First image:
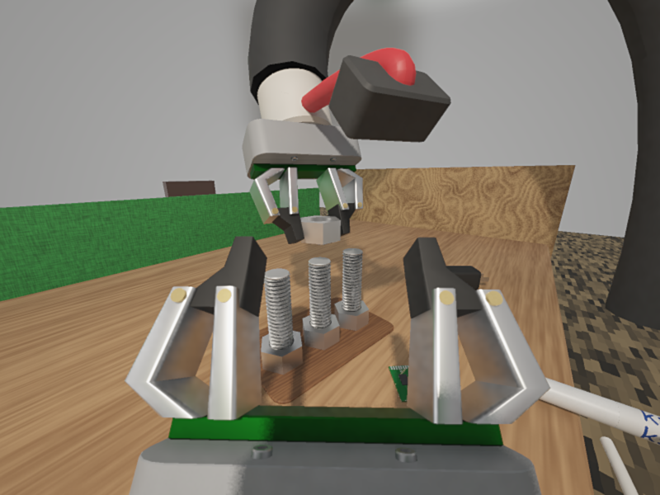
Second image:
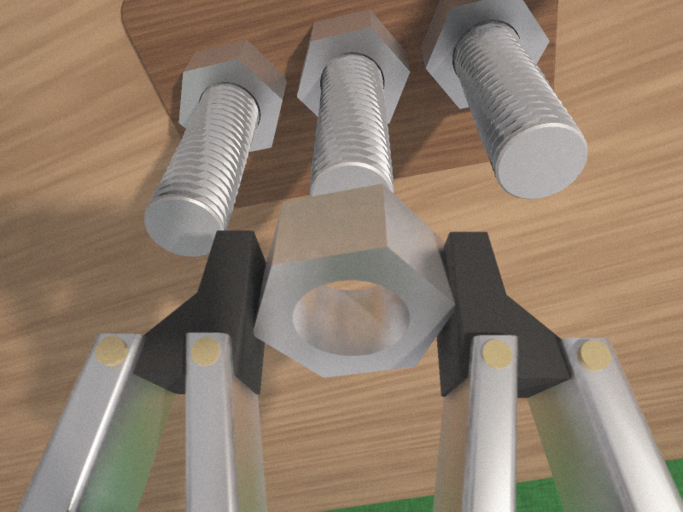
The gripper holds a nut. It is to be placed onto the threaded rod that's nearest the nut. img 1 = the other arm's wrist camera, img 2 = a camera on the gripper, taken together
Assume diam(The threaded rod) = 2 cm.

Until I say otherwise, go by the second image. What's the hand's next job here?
It's lined up and straight, so slide it straight on.

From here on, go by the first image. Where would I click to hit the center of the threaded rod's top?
(319, 260)

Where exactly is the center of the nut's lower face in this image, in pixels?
(319, 239)

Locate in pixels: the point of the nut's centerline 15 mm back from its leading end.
(319, 221)

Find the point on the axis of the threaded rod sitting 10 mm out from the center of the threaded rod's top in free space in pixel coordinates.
(319, 249)

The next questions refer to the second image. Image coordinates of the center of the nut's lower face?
(351, 255)

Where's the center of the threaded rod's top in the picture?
(351, 199)

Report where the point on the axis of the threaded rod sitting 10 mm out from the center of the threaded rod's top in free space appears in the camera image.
(351, 226)

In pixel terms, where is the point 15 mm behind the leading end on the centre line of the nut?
(351, 312)

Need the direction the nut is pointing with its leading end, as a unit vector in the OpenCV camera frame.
[0.02, -0.68, 0.74]

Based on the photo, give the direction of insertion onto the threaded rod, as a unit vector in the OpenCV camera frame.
[0.02, -0.68, 0.74]

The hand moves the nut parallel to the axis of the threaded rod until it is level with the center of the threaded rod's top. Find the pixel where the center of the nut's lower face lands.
(351, 198)

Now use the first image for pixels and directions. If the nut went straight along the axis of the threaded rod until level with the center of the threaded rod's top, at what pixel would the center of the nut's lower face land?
(319, 260)
